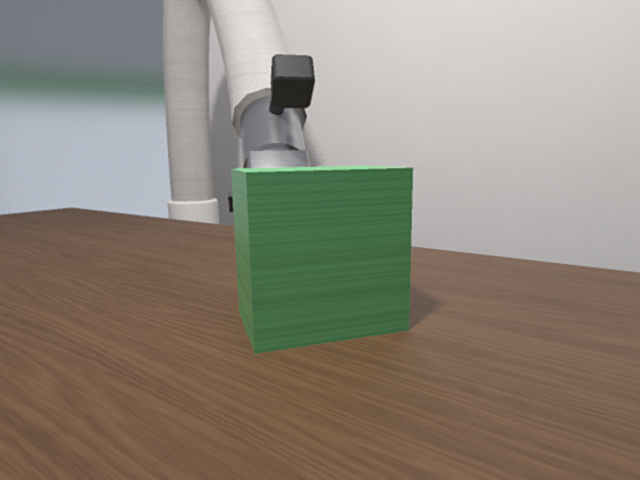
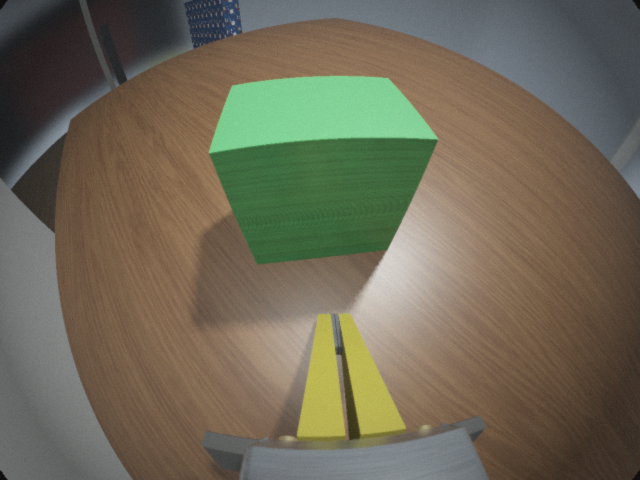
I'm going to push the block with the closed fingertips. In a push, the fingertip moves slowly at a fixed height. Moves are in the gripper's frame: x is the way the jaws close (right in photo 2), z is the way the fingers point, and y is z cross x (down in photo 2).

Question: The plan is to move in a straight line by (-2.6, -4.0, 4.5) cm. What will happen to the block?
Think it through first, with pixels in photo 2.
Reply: The push goes from (334, 317) to (292, 227).
In photo 2, it goes mostly up.
The center of mass is at (318, 172). Projected to the push's height, it's at (317, 215).
The push's line passes left of the center of mass.
Pushing up, left of the center of mass, turns it clockwise.
Answer: It slides, and turns clockwise by about 20° (seen from above).

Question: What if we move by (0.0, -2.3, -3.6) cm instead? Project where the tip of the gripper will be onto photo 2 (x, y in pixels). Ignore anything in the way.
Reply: (342, 323)

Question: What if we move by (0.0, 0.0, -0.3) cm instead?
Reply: (334, 320)
